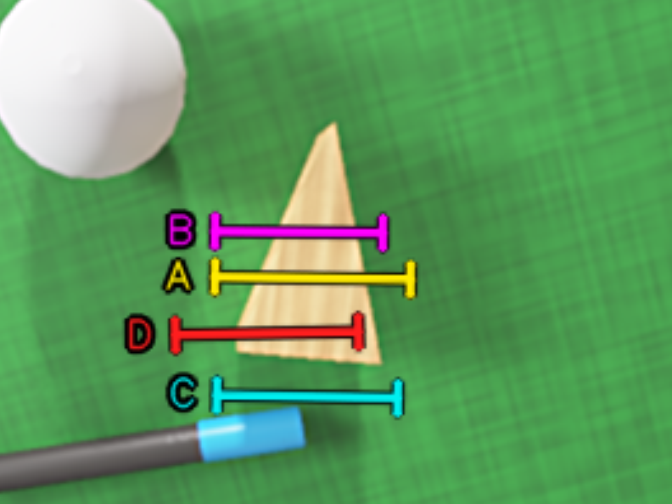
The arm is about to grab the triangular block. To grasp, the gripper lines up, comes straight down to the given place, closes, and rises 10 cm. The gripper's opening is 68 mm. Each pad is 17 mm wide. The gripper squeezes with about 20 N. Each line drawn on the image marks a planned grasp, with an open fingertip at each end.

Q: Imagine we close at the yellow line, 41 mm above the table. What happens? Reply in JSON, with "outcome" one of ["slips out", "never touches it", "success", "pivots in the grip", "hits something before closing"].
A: {"outcome": "success"}
